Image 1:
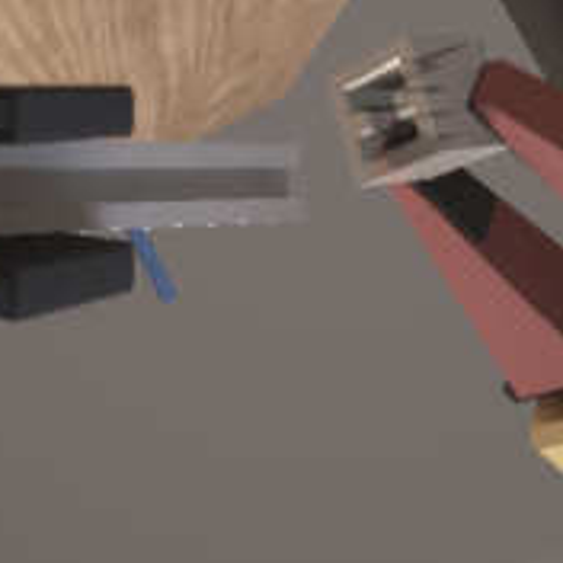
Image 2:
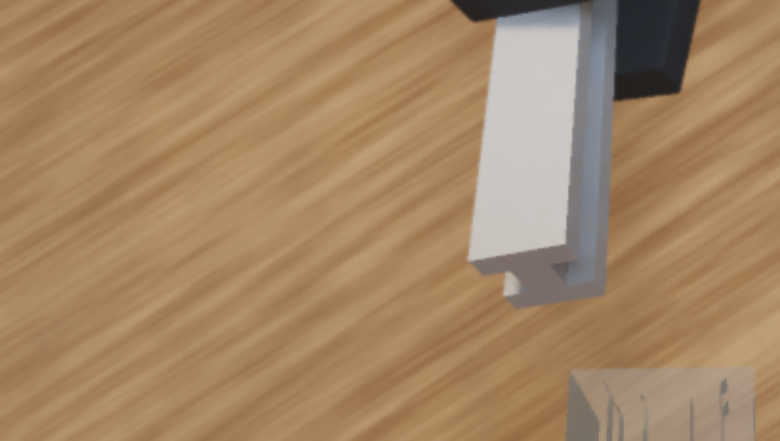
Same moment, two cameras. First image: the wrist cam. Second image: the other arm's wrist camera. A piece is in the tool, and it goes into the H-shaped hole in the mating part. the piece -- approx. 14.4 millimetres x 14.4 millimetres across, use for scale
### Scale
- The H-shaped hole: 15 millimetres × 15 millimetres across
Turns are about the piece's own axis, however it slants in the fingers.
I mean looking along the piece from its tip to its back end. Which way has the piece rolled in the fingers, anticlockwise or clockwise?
clockwise
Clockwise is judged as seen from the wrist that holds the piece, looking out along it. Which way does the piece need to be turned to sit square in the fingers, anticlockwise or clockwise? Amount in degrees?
clockwise, 9°
